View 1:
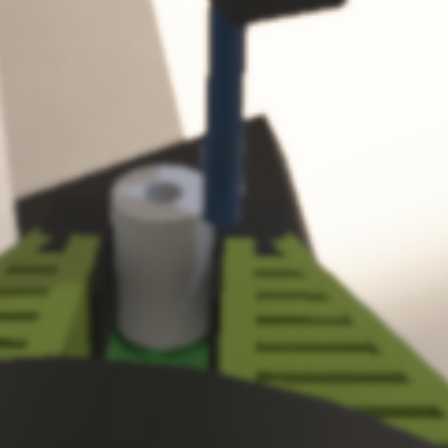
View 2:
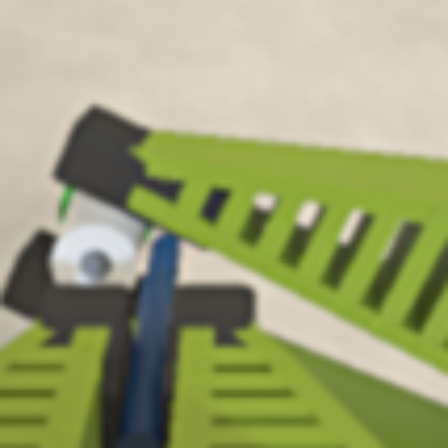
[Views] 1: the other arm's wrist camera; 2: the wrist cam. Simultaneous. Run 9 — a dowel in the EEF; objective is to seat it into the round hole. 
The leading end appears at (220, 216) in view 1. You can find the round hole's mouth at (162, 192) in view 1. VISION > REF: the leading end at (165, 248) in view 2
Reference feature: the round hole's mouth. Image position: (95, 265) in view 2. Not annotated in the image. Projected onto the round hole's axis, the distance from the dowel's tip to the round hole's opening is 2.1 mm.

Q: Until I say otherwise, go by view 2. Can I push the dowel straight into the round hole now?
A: No. Move the dowel 9.2 mm left and 5.2 mm away from the camera. Then slide it straight in.
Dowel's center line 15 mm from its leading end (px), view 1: (224, 103)
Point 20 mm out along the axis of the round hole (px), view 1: (160, 46)
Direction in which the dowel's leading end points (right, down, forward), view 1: [-0.05, 0.87, 0.49]
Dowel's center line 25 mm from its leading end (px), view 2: (155, 325)
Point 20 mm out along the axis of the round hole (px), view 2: (80, 328)
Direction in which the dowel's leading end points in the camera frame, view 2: [-0.03, -0.32, 0.95]
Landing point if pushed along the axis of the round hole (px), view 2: (166, 243)
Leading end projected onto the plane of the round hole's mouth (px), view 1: (220, 230)
